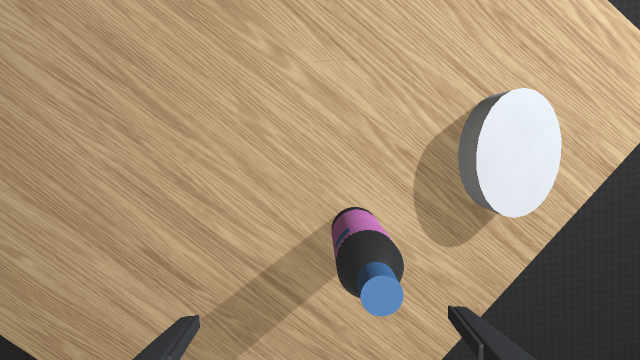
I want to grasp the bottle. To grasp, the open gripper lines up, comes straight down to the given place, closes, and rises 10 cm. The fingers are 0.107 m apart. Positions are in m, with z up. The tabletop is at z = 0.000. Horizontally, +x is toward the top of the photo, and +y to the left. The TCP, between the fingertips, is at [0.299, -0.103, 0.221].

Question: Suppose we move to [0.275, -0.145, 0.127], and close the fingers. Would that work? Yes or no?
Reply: Yes

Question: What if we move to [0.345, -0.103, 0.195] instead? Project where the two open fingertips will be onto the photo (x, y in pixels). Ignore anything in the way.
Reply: [214, 203] and [431, 195]

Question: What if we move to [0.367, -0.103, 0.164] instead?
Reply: [230, 156] and [413, 149]

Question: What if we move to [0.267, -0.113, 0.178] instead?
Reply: [247, 331] and [432, 324]

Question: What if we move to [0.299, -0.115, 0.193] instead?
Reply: [243, 289] and [448, 282]
